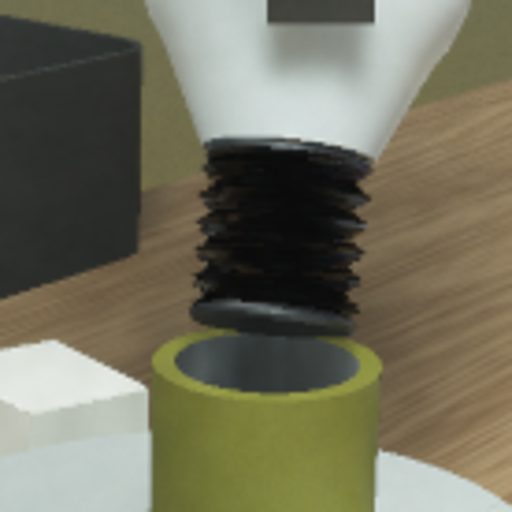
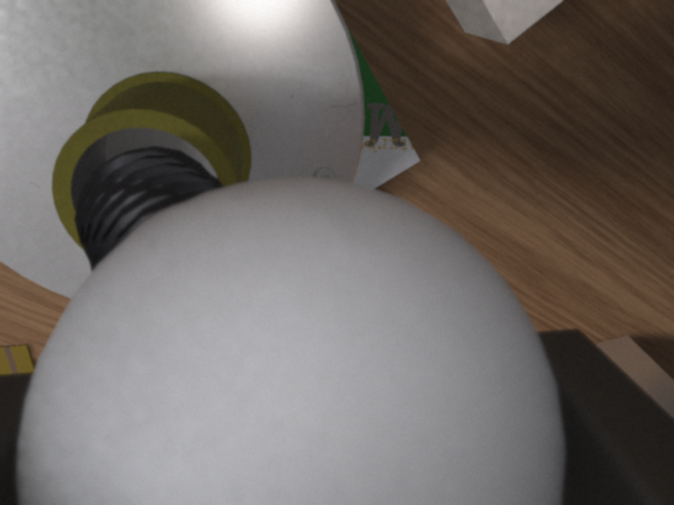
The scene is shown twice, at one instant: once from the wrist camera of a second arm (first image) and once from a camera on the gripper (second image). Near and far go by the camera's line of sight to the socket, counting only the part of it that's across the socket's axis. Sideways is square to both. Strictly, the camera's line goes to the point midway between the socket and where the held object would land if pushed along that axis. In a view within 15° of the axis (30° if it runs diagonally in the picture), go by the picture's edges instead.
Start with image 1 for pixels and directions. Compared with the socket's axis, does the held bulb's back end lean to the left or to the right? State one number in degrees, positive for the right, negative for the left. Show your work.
Leading end at [272, 327]
30 mm back along its center line: [291, 128]
If it were straight, that would be at [279, 128]
The difference has a component of 12.7 px to the right
At about 6.8 px/mm, that's 12.7 / 6.8 = 1.9 mm
Its back end leans asin(1.9 / 30) = 4° that way, so its leading end points to the left
Answer: 4
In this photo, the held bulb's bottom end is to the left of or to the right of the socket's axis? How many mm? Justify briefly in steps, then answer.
Leading end at [272, 327], socket at [267, 362]
Gap along the axis ≈ 5.1 mm
Pushed straight in, it lands at [271, 360]
Its miss has a component of 3.9 px to the right
Scale that way ≈ 6.73 px/mm
Offset = 3.9 / 6.73 = 0.6 mm
Answer: right, 0.6 mm
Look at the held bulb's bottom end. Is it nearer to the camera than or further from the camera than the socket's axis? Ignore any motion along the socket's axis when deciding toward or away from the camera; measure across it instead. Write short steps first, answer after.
Image 1: leading end at [272, 327], socket at [267, 362]
Image 2: leading end at [149, 212], socket at [148, 199]
Let g be the gap along the axis, d the offset away from image 1's camera, and s the offset to the right in image 1
s ≈ 0.6 mm
In image 1 it looks 5.1 mm out along the axis: 0.95 g + 0.33 d = 5.1
In image 2 it looks 1.1 mm across the axis (right is positive): 0.85 d + 0.52 s = 1.1
Solving: g = 5.0 mm, d = 0.9 mm
Answer: further
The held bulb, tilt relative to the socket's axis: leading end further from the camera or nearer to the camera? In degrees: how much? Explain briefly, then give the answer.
If it were straight, the held bulb would be seen about 72° from end-on
It's seen about 96° from end-on
Its back end leans 96 - 72 = 24° further from the camera, so its leading end points nearer to the camera
Answer: nearer, 24°
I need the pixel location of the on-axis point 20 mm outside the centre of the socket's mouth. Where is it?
[271, 231]
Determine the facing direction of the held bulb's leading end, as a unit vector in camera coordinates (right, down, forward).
[-0.09, 0.99, -0.13]
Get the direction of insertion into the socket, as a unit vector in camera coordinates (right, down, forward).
[-0.05, 0.95, 0.30]
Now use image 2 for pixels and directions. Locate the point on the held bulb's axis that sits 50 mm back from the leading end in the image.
[270, 381]
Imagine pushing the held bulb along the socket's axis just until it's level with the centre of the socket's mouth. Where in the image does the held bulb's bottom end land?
[154, 202]
